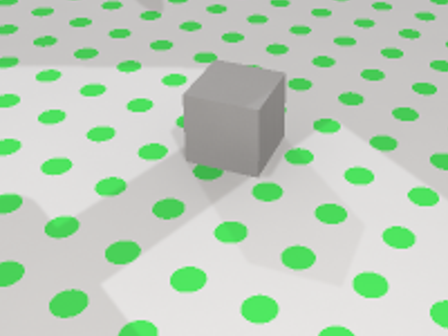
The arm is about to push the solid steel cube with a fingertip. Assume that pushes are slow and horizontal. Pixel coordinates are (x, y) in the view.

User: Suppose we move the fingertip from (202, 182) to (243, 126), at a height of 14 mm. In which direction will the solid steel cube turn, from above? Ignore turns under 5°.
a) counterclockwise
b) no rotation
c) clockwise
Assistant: a
